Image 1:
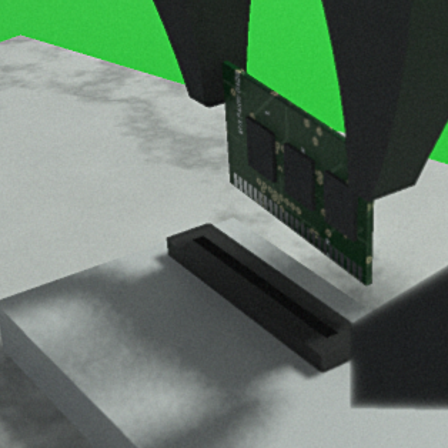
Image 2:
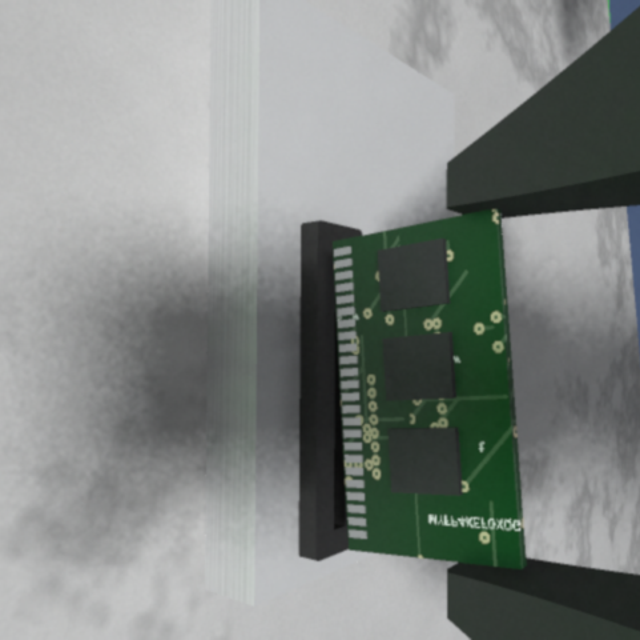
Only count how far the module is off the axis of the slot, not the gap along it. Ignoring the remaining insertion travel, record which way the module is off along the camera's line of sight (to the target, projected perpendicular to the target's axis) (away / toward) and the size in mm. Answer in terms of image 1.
Away, 5.6 mm
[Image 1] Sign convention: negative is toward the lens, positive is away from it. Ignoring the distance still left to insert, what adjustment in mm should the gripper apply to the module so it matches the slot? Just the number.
-5.6
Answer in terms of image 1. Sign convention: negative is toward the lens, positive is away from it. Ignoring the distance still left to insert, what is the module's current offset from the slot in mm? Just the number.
5.6
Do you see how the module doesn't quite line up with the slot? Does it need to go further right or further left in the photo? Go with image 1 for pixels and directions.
It needs to go further left.
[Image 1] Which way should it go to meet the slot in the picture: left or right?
Left
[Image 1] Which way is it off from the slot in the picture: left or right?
Right
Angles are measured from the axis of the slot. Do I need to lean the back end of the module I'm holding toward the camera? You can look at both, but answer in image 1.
No.
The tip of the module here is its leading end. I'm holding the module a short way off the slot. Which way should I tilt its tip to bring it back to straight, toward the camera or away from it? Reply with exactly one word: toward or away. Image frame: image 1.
toward
